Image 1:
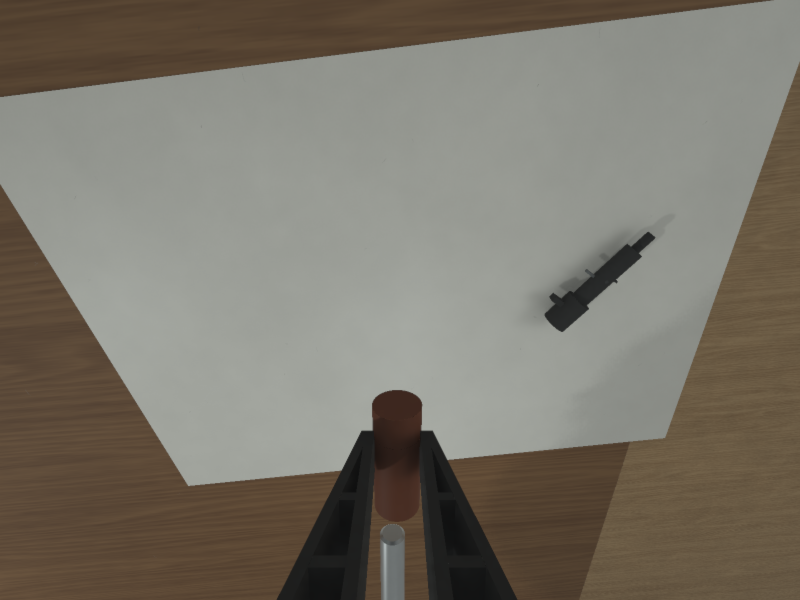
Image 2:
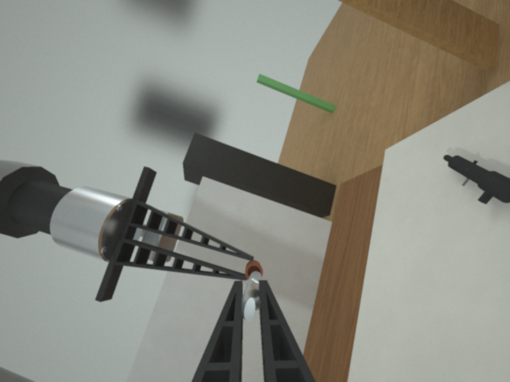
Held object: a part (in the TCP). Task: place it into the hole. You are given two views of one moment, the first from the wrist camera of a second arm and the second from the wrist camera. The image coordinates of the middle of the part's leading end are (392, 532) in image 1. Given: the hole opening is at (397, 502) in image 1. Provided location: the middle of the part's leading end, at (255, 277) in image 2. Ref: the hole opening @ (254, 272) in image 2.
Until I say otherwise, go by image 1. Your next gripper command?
Tilt the part's back end 2 degrees farther from the camera, pivoting on its leading end. Move the part 1 mm right and 1 mm closer to the camera. Then push it straight in.
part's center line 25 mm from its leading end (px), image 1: (392, 592)
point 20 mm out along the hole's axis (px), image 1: (397, 552)
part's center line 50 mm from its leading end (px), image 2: (253, 288)
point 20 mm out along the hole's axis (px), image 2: (254, 275)
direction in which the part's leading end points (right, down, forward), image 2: [0.03, 0.20, 0.98]
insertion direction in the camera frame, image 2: [-0.01, 0.19, 0.98]
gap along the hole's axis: 13 mm
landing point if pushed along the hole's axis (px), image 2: (255, 274)
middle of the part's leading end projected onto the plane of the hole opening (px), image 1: (392, 498)
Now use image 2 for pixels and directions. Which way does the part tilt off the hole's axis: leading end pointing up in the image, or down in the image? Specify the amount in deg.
down, 1 degree
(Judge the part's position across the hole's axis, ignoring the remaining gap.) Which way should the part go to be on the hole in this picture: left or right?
left
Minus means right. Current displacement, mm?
-1 mm
